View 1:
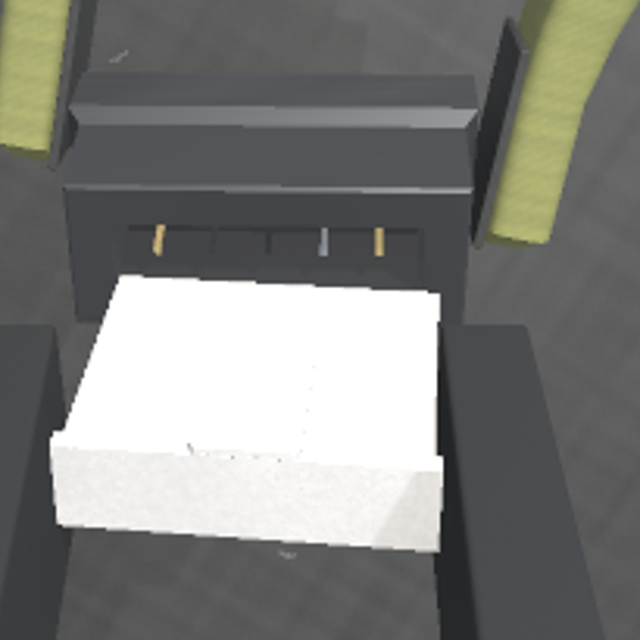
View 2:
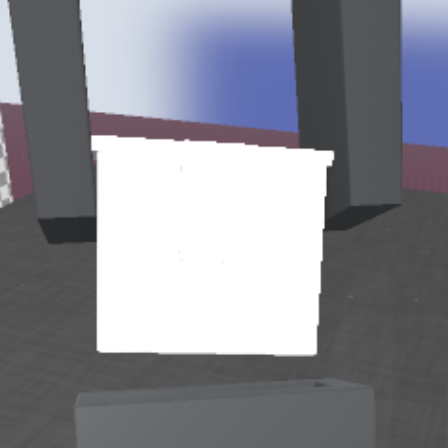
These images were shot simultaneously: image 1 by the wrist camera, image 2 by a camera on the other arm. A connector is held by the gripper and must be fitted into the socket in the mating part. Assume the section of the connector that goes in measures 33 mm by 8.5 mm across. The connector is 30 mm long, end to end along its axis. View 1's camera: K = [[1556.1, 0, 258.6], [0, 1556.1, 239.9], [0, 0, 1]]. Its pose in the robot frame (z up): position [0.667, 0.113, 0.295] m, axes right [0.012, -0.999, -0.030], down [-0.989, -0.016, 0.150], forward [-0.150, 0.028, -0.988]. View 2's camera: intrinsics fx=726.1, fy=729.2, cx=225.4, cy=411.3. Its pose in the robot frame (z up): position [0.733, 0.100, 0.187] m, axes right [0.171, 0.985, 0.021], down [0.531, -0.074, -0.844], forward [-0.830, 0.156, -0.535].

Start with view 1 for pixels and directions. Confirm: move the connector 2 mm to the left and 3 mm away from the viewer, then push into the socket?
Not yet. That move goes the wrong way. Tilt the connector's rear end 4° to the right and 4° away from the viewer, pivoting on its leading end. Move the connector 2 mm to the left and 3 mm toward the viewer. Then guide it straight in.
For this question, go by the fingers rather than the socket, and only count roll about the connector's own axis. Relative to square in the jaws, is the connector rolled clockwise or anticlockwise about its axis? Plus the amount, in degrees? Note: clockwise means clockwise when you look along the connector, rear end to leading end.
Clockwise, 1°
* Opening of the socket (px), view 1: [267, 260]
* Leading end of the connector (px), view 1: [278, 317]
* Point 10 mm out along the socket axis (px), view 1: [263, 316]
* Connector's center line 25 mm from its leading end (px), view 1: [250, 464]
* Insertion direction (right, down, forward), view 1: [0.04, -0.56, 0.83]
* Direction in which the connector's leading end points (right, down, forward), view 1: [0.11, -0.49, 0.86]
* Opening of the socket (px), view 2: [218, 389]
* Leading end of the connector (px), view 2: [205, 351]
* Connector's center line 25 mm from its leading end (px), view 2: [210, 182]
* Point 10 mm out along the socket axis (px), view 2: [215, 323]
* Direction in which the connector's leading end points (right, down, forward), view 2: [-0.04, 0.98, 0.19]
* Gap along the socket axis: 6 mm
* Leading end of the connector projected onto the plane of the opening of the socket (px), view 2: [207, 388]
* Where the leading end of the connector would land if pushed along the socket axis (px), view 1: [279, 285]
